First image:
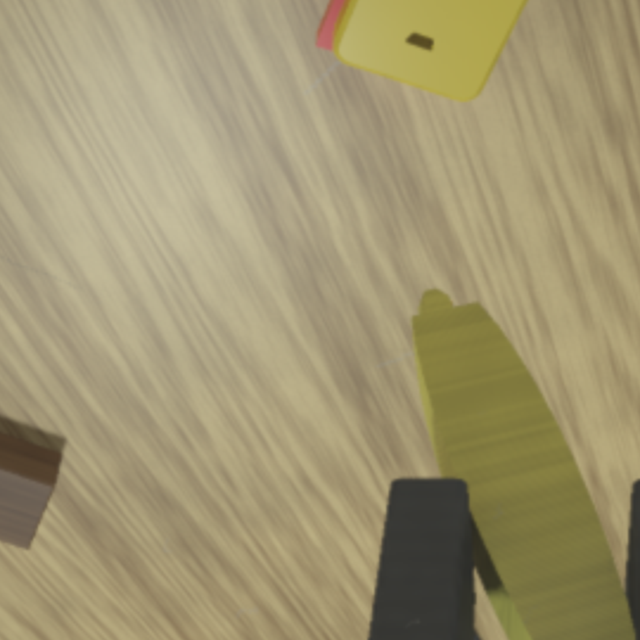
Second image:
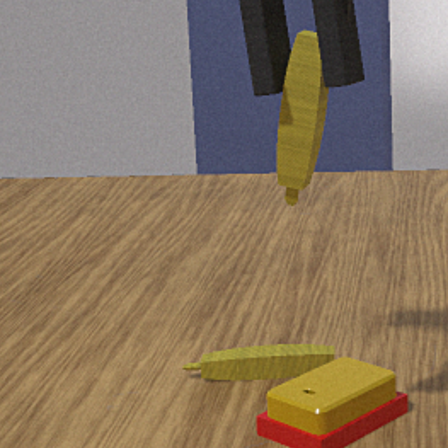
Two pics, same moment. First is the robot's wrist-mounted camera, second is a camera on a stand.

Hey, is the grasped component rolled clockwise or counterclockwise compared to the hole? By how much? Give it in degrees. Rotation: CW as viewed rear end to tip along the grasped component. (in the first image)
Counterclockwise, 26°
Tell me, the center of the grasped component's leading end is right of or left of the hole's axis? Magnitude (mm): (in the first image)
Left, 2.1 mm
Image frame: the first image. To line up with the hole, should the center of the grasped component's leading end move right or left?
Right
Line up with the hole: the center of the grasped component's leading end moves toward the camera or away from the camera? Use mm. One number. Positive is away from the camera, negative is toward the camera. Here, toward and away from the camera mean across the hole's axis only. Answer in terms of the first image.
-4.4
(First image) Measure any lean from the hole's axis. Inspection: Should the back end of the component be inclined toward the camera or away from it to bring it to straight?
The back end should be inclined 5° toward the camera.
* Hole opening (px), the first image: [420, 41]
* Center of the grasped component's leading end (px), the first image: [430, 291]
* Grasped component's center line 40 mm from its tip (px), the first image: [536, 545]
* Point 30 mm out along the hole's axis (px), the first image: [429, 121]
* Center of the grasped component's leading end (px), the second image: [291, 205]
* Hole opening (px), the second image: [309, 391]
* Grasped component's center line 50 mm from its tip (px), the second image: [310, 55]
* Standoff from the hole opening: 66.0 mm
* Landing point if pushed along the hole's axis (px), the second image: [299, 397]
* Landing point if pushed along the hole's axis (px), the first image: [410, 65]
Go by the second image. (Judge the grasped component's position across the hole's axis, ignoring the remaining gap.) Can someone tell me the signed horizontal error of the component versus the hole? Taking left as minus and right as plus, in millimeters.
-3.5 mm
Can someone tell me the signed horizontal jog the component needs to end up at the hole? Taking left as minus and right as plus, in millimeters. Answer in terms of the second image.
+3.5 mm
